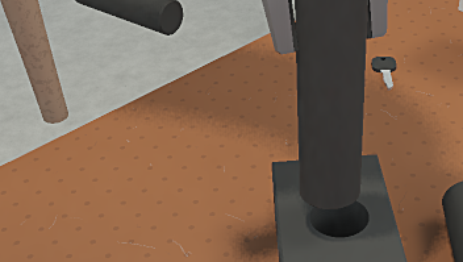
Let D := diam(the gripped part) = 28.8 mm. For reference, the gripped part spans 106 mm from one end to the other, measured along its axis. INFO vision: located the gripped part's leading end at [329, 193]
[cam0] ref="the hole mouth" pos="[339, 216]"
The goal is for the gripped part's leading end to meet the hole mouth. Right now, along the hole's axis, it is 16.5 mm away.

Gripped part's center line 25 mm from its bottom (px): [330, 148]
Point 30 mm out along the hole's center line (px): [340, 169]
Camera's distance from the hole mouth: 34.1 cm
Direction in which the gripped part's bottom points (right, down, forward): [0.03, 0.80, 0.61]
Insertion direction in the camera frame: [0.04, 0.73, 0.68]
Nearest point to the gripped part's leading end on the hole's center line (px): [339, 191]
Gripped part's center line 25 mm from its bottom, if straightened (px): [330, 151]
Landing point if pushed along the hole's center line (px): [329, 219]

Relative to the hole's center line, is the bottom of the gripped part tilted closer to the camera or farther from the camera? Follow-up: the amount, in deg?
6 degrees closer

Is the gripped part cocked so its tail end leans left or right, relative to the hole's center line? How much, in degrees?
0 degrees

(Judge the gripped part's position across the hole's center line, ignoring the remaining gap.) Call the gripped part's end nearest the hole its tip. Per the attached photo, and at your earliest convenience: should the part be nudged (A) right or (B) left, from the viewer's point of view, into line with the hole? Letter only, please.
A

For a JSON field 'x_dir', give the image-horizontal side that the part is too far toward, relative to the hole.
left
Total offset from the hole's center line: 5.1 mm
